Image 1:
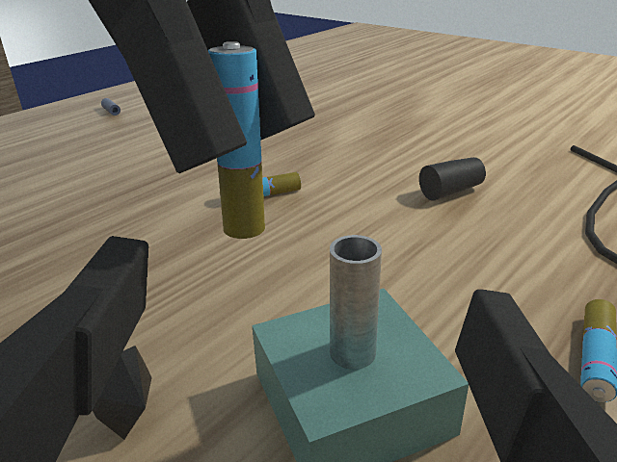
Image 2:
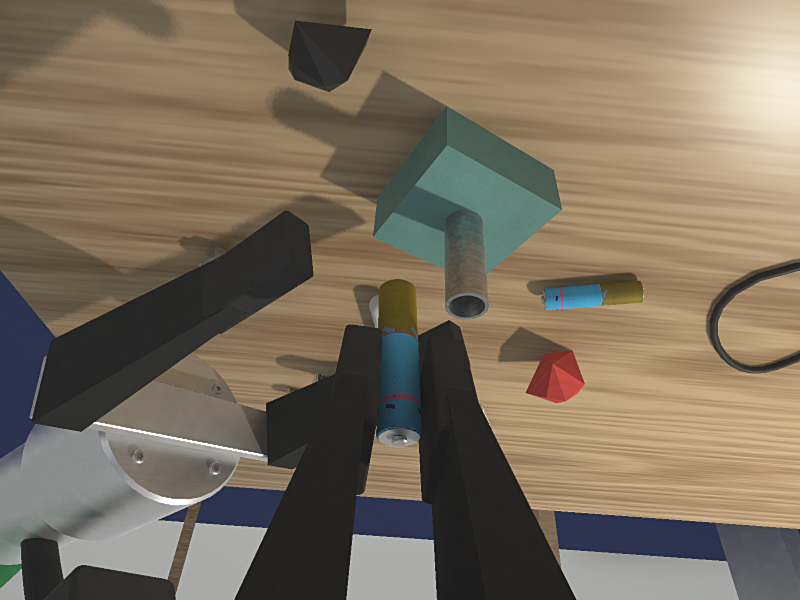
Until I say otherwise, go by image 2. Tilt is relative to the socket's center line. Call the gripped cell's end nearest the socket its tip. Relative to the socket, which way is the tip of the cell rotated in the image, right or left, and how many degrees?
Left, 4 degrees
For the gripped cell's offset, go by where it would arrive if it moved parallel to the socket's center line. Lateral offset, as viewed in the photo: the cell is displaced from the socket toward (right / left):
Left
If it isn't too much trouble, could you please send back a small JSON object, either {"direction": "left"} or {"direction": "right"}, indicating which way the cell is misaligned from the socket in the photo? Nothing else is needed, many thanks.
{"direction": "left"}
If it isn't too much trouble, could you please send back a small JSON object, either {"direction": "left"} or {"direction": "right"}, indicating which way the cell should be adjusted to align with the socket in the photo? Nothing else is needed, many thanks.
{"direction": "right"}
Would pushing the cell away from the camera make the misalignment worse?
No
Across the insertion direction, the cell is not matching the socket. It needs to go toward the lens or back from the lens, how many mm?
Back from the lens, 20.6 mm.
